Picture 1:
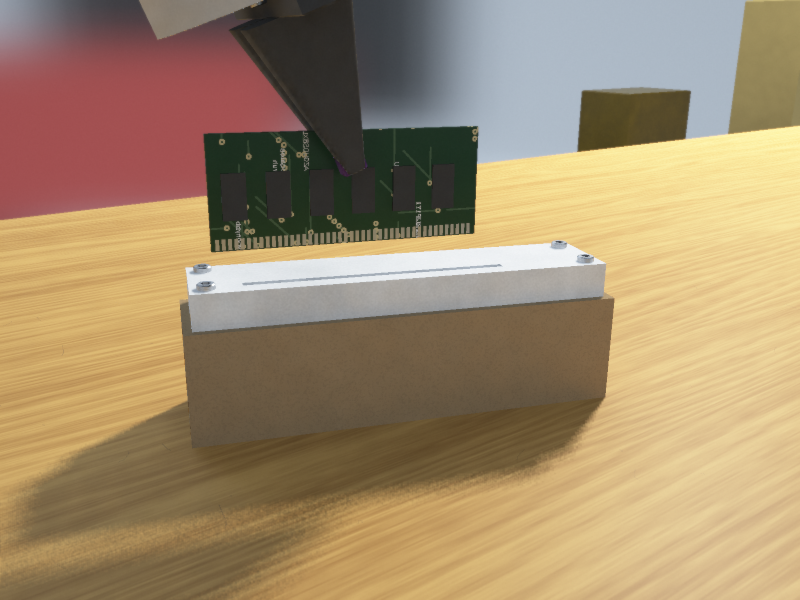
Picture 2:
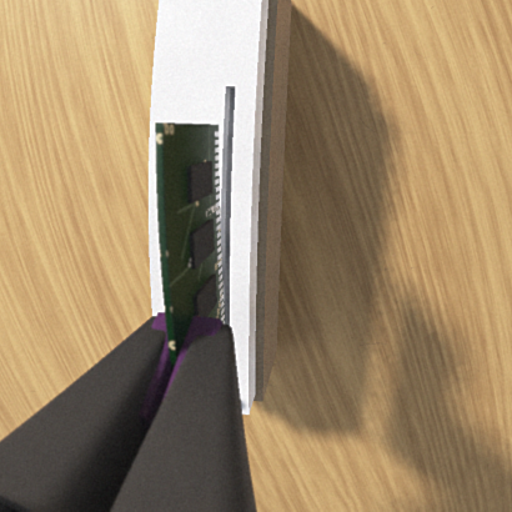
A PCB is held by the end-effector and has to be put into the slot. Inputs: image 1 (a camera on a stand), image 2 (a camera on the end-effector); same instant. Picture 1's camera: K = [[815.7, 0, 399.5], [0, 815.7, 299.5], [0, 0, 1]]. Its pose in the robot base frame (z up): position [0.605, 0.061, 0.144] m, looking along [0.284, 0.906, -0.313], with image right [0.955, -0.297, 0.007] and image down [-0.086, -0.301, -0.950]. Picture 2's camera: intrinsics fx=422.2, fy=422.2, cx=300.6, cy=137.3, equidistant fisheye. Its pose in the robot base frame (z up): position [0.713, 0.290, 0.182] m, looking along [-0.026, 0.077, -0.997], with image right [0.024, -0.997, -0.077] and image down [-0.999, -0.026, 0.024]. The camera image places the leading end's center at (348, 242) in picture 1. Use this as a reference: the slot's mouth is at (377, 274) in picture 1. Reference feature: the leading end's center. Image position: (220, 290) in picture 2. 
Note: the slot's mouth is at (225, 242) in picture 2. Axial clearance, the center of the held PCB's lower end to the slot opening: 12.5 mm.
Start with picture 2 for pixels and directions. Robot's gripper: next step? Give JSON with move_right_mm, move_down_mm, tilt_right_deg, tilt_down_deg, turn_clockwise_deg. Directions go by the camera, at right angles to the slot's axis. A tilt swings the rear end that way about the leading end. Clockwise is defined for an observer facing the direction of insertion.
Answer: {"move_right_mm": -1.5, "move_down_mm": -10.4, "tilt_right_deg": 0, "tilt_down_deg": 0, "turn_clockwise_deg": 3}
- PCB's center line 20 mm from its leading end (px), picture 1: (348, 182)
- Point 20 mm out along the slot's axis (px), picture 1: (377, 217)
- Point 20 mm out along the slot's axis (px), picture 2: (205, 263)
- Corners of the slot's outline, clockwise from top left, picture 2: (225, 89), (235, 89), (230, 371), (221, 369)
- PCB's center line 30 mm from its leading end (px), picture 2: (184, 341)
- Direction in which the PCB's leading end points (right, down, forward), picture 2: [0.08, -0.02, 1.00]
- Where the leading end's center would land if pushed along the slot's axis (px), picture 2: (231, 275)
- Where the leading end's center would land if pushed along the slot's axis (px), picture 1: (349, 278)

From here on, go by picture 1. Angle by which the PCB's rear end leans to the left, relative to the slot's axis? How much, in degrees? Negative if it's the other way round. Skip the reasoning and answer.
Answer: 0
